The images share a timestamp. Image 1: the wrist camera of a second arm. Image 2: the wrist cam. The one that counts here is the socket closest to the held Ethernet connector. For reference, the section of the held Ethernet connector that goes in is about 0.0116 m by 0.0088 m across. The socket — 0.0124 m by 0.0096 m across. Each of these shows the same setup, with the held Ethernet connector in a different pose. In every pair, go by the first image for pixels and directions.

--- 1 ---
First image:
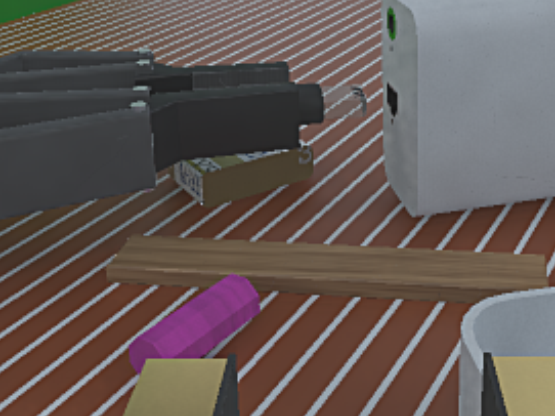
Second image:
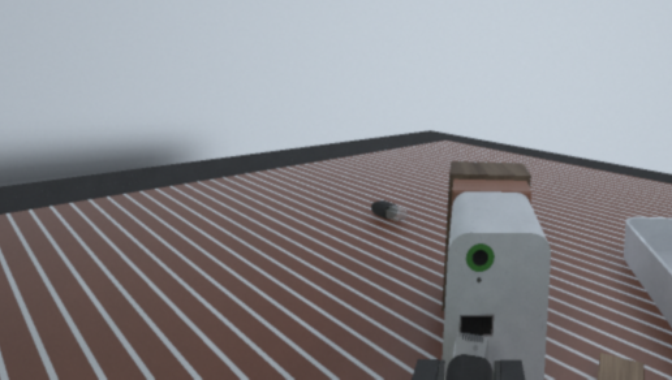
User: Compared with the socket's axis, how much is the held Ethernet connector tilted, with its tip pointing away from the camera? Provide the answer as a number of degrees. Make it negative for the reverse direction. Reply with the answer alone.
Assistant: -2

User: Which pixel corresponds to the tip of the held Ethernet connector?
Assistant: [363, 99]

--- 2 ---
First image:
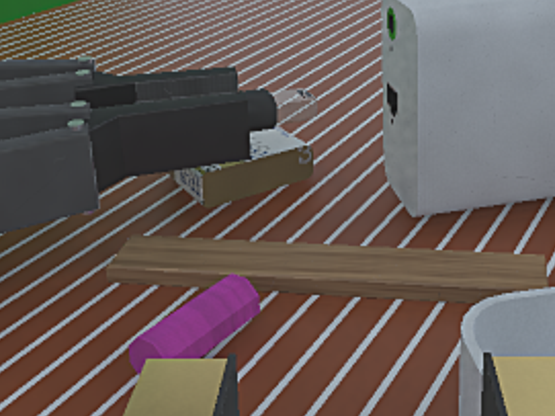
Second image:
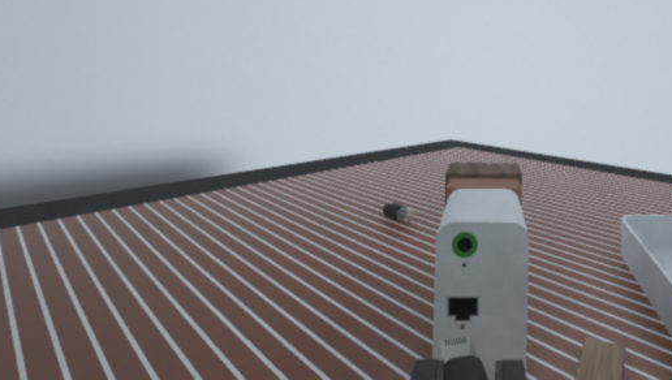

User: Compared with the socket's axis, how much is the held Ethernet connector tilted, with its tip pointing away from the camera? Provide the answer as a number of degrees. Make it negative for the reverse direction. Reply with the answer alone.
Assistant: 13

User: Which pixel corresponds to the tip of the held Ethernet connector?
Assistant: [310, 101]
